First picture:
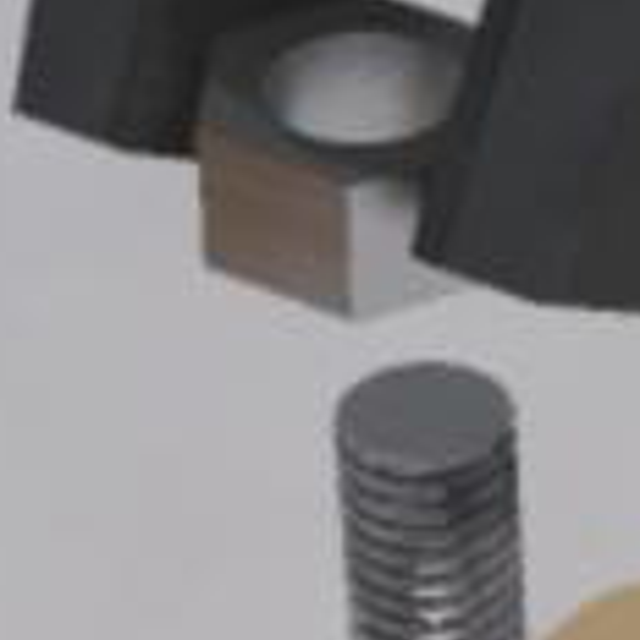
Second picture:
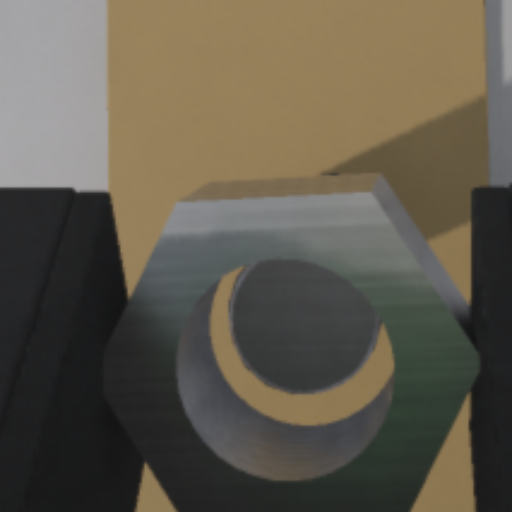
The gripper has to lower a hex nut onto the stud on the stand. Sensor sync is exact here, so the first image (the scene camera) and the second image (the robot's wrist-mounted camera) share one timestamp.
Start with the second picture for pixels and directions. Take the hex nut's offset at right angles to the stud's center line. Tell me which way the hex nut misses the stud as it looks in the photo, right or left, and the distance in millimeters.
Right, 1.3 millimeters
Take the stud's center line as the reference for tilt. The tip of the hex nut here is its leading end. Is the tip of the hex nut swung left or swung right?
It's swung right.
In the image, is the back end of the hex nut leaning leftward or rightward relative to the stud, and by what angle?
Leftward, 2.3°
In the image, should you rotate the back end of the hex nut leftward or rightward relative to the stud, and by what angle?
Rightward, 2.3°
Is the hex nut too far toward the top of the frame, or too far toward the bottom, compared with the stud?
Too far toward the top
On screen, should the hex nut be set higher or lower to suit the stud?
lower
